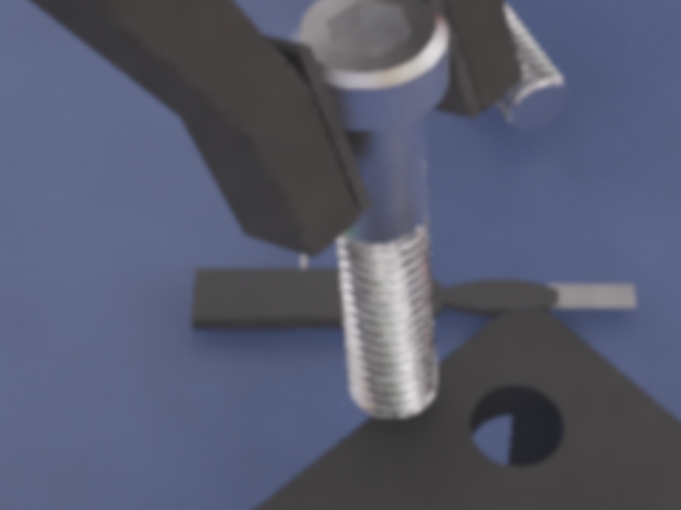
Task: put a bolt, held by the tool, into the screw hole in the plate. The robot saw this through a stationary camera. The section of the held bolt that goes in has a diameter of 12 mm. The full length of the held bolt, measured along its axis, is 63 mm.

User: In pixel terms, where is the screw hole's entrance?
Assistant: [517, 425]
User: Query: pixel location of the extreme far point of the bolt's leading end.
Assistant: [397, 353]
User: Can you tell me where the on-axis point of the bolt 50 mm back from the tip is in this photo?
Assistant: [374, 111]
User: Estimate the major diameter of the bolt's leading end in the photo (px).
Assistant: 85 px
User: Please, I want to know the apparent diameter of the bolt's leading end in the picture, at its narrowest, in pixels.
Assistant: 66 px
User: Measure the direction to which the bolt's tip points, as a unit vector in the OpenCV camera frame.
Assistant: [0.04, 0.82, 0.57]
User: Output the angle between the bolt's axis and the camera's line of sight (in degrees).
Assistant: 41°
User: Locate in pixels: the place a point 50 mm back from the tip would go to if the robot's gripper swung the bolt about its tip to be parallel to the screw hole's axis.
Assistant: [402, 142]
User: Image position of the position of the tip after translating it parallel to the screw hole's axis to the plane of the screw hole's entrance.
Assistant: [393, 390]
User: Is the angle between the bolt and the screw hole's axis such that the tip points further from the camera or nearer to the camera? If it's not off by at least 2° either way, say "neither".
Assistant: Nearer
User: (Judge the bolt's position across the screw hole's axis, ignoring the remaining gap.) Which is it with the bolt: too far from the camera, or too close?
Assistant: Too far from the camera, 4 mm.
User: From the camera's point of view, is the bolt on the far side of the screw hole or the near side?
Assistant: The far side
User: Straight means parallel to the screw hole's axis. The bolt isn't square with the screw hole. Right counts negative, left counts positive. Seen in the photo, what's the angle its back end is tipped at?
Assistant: 4°
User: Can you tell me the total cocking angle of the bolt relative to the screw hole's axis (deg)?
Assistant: 7°
